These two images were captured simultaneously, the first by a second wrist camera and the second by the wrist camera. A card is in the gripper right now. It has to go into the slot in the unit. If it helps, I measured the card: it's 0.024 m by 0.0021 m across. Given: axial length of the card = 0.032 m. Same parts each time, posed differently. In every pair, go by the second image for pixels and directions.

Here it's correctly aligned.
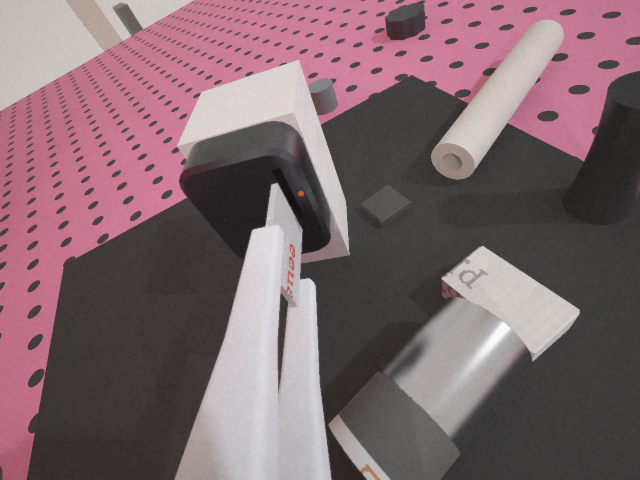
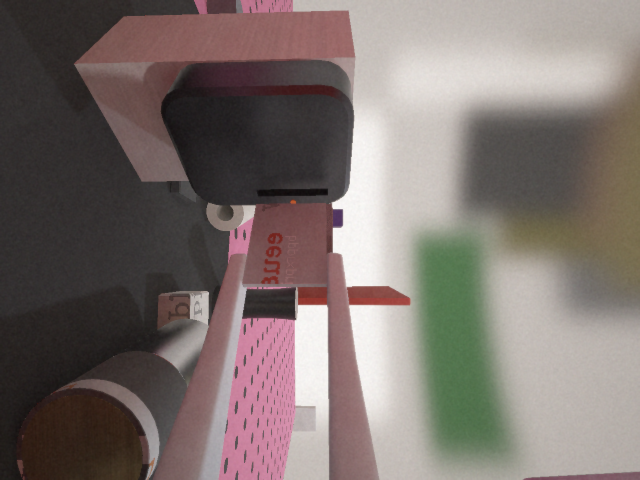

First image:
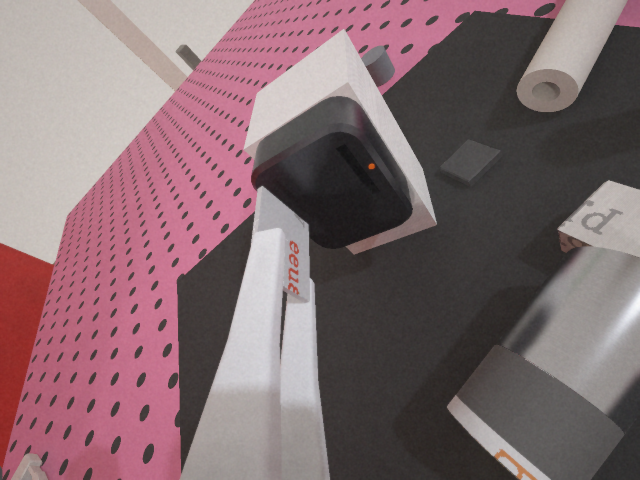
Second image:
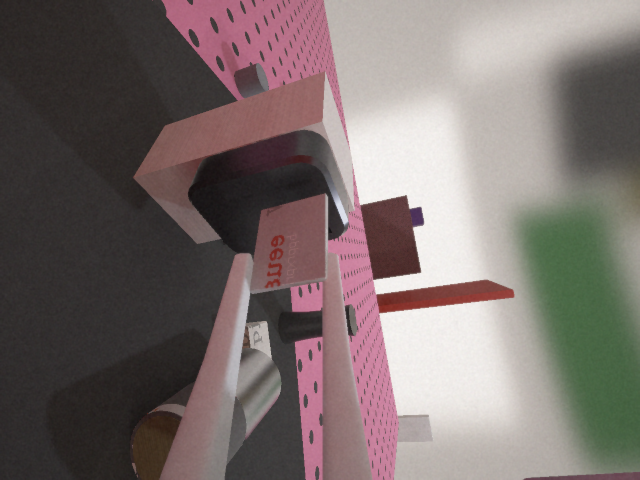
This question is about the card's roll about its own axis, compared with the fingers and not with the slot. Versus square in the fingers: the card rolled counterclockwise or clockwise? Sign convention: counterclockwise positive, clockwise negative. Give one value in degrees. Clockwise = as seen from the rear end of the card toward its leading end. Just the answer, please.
19.8
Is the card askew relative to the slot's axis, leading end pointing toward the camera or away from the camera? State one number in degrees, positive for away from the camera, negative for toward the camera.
-3.1
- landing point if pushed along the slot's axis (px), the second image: [295, 186]
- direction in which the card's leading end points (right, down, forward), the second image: [0.02, -0.81, 0.59]

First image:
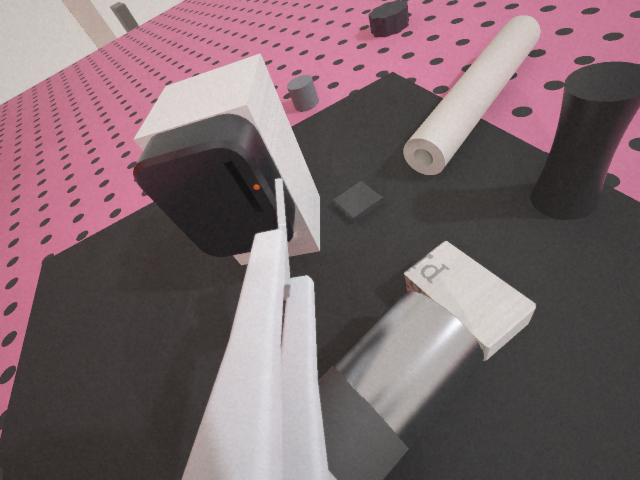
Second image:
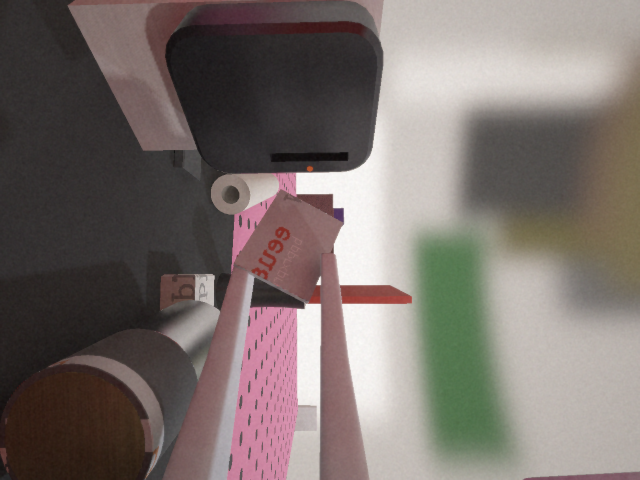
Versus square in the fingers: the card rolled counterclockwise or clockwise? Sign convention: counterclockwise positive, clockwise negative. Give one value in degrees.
-21.4
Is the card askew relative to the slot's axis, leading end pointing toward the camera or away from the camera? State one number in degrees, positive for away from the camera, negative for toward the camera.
-2.1
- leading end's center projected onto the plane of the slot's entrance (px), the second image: [312, 189]
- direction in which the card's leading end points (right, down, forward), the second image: [0.35, -0.75, 0.56]
